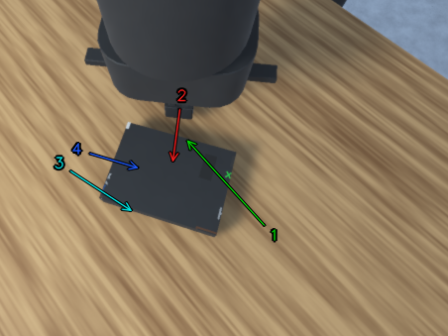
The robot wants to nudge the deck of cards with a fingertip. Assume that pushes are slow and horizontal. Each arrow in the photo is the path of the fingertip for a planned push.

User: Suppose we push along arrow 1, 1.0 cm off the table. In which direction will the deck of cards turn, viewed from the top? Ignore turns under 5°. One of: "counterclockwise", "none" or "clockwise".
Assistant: counterclockwise
